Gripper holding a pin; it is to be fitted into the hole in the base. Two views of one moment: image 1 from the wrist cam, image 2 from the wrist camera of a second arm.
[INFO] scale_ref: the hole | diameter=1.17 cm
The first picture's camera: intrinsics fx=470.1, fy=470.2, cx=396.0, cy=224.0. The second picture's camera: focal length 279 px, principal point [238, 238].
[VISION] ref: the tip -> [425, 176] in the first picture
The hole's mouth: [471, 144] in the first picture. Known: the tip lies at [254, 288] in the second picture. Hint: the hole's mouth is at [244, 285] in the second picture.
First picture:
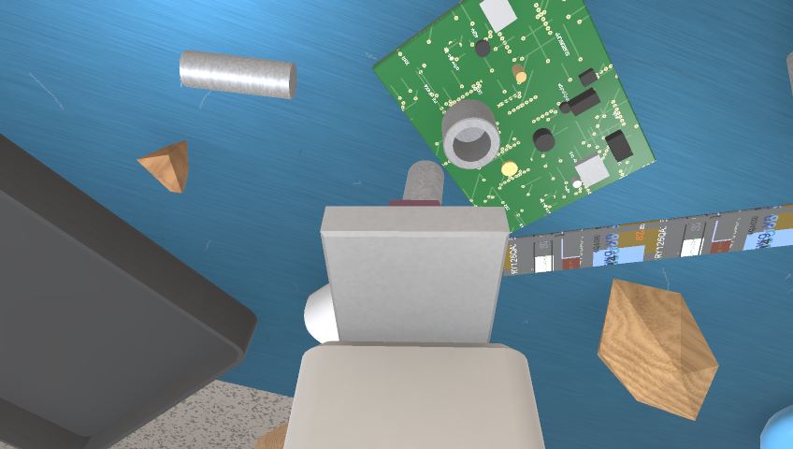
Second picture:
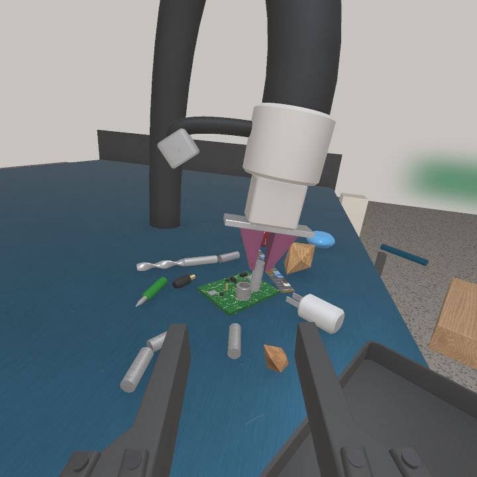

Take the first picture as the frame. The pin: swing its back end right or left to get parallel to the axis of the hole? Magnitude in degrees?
right, 5.1°
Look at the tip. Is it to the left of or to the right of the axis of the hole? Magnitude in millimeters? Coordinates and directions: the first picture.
left, 15.0 mm
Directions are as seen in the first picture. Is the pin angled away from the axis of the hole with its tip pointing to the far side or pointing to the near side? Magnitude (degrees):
near side, 2.1°
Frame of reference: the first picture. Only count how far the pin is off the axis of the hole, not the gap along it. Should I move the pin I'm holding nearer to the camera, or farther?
I should move it nearer.
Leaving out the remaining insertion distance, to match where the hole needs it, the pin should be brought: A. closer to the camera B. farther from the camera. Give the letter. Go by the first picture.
A
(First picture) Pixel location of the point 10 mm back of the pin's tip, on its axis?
[423, 194]
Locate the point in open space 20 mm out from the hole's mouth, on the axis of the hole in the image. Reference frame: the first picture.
[477, 177]
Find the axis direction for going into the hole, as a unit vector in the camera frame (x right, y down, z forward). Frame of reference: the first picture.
[0.05, -0.58, 0.81]
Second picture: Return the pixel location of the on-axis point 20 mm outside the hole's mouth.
[246, 269]
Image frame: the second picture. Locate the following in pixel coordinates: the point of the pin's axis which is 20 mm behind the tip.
[257, 273]
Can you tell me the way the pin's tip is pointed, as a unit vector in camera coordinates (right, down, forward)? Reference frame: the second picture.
[-0.14, 0.90, 0.42]
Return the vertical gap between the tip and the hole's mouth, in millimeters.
4.1 mm
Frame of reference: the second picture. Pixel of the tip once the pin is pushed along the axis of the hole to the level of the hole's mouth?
[253, 291]
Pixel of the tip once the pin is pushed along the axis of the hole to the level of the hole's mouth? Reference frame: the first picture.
[425, 169]
